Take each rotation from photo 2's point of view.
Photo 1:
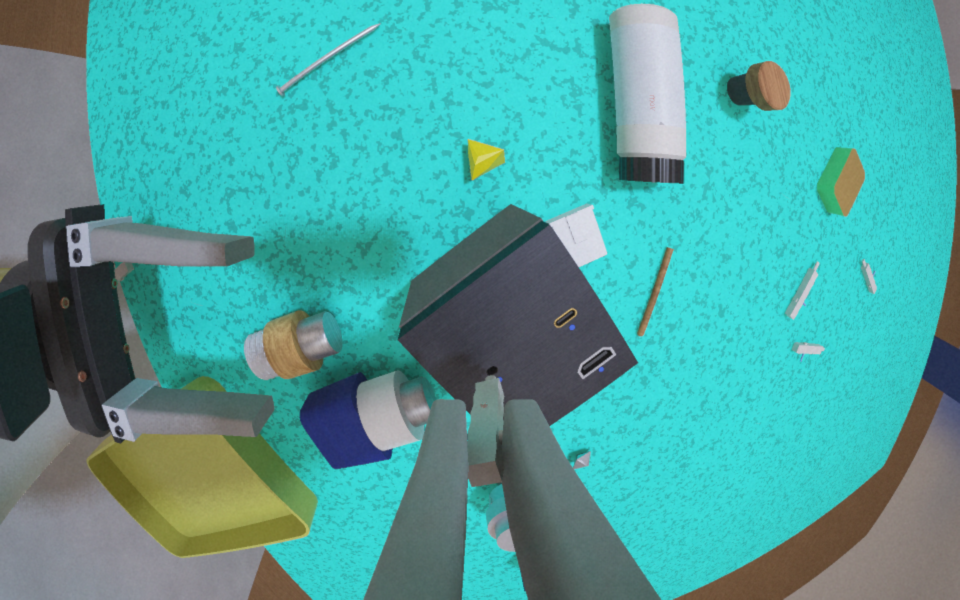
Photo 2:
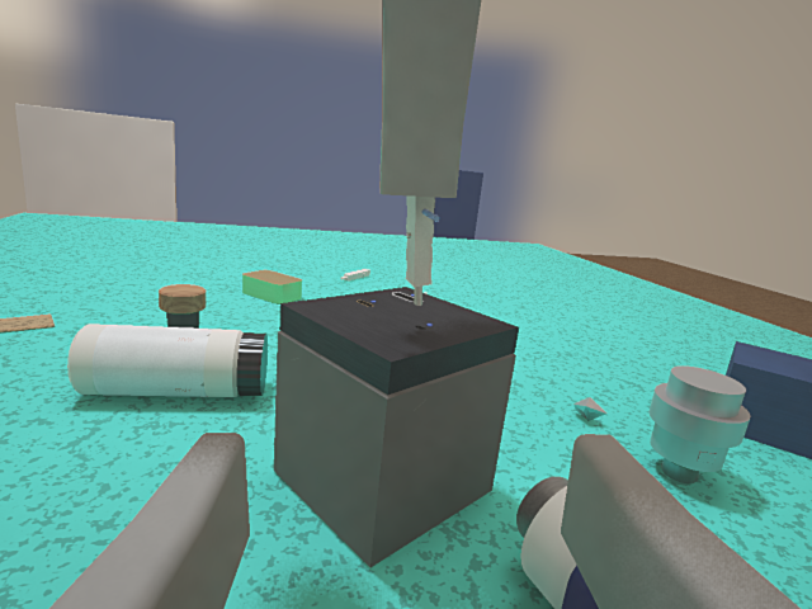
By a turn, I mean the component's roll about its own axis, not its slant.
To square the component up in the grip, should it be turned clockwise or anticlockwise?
clockwise
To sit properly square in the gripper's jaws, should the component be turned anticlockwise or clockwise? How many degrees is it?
18° clockwise
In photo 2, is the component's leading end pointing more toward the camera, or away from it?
away
